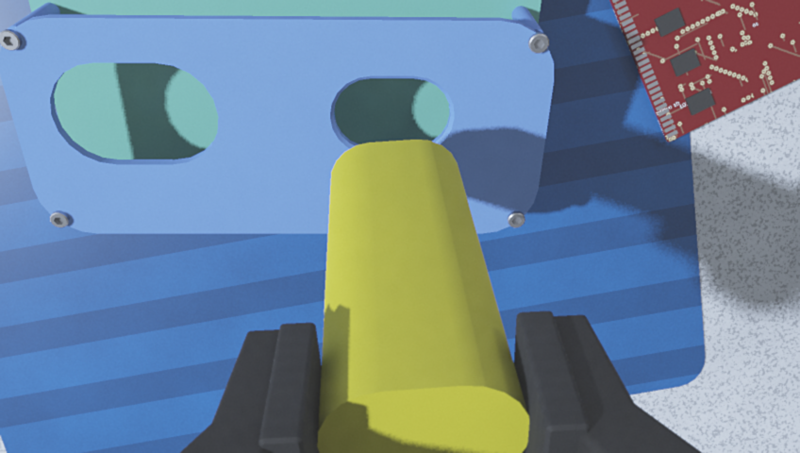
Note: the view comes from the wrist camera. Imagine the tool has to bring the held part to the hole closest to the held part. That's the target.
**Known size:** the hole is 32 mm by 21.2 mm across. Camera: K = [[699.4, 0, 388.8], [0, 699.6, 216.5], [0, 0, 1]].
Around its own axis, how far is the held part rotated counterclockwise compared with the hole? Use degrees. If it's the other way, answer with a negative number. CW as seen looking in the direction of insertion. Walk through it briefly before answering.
Across its leading end, its midline runs from (331, 183) to (458, 175)
Matched to the hole, that would run from (331, 180) to (458, 178)
So it's rolled about 4° counterclockwise
So: 4
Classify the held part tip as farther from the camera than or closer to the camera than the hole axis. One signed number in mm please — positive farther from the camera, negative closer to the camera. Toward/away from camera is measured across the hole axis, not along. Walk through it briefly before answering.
Leading end at (394, 179), hole at (392, 116)
Gap along the axis ≈ 27.3 mm
Pushed straight in, it lands at (392, 131)
Its miss has a component of 15.3 px farther from the camera
Scale that way ≈ 3.35 px/mm
Offset = 15.3 / 3.35 = 4.6 mm
So: 4.6
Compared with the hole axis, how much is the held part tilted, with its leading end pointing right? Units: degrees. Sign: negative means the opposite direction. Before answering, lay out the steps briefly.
Leading end at (394, 179)
50 mm back along its center line: (409, 310)
If it were straight, that would be at (402, 310)
The difference has a component of 7.6 px right
At about 5.48 px/mm, that's 7.6 / 5.48 = 1.4 mm
Its tail end leans asin(1.4 / 50) = 2° that way, so its leading end points left
So: -2
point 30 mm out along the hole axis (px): (395, 167)
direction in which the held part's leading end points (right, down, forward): [-0.05, -0.52, 0.85]
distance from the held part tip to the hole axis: 4.6 mm
